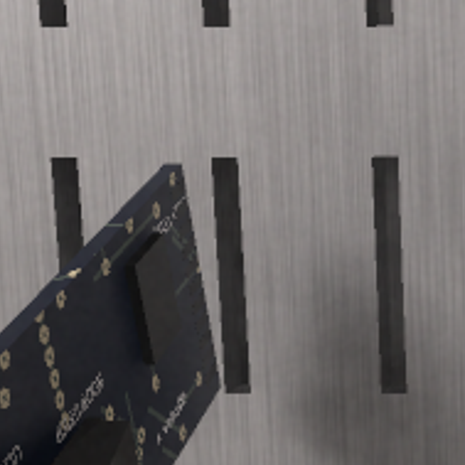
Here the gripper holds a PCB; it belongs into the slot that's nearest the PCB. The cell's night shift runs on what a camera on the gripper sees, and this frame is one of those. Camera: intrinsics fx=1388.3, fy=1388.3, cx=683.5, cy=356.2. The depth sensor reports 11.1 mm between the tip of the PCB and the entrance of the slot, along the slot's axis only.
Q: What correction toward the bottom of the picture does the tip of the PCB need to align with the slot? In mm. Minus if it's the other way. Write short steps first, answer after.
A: Tip at x=194, y=278, slot at x=231, y=277
Gap along the axis ≈ 11.1 mm
Pushed straight in, it lands at x=230, y=267
Its miss has a component of 9.7 px toward the top of the picture
Scale that way ≈ 9.33 px/mm
Offset = 9.7 / 9.33 = 1.0 mm
Answer: 1.0
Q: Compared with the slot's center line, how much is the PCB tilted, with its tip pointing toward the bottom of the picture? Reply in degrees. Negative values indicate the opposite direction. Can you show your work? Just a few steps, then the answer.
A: Tip at x=194, y=278
20 mm back along its center line: x=123, y=373
If it were straight, that would be at x=114, y=304
The difference has a component of 68.5 px toward the bottom of the picture
At about 11.59 px/mm, that's 68.5 / 11.59 = 5.9 mm
Its back end leans asin(5.9 / 20) = 17° that way, so its tip points toward the top of the picture
Answer: -17
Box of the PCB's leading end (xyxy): [165, 162, 221, 385]
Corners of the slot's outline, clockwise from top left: x=211, y=157, x=237, y=157, x=250, y=394, x=225, y=394
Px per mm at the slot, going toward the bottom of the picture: 9.3
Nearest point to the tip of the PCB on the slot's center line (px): x=195, y=289
